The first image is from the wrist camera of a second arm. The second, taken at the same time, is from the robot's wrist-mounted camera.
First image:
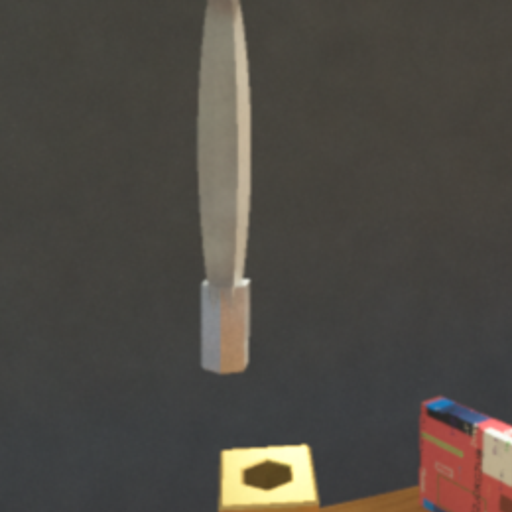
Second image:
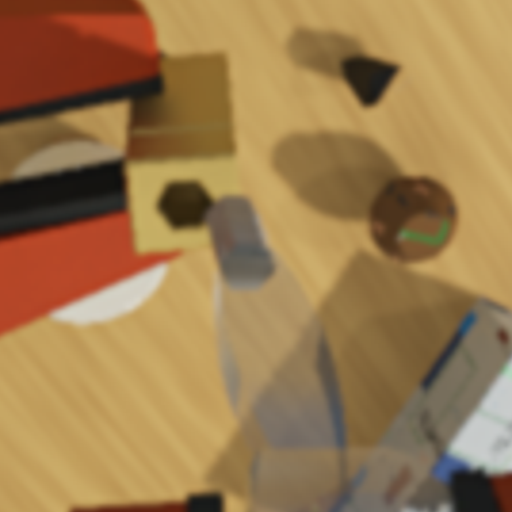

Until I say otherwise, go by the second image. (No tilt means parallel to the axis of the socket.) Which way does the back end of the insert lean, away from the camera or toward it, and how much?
Away from the camera, 4 degrees.
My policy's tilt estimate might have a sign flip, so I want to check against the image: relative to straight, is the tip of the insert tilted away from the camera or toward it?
The tip is tilted toward the camera.
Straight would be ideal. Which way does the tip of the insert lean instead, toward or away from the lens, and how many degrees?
Toward the lens, 4°
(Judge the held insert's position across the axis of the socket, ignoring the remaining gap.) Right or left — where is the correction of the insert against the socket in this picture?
Left
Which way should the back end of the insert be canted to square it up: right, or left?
It should be canted left.
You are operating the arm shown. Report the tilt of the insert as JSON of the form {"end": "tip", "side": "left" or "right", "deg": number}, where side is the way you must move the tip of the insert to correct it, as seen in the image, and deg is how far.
{"end": "tip", "side": "right", "deg": 6}
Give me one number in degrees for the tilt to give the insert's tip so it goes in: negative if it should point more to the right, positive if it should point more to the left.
-6°
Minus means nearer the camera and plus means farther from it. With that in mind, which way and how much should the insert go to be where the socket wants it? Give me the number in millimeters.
+3.9 mm
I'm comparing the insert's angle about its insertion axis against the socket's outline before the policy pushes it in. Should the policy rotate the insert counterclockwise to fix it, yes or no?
Yes.
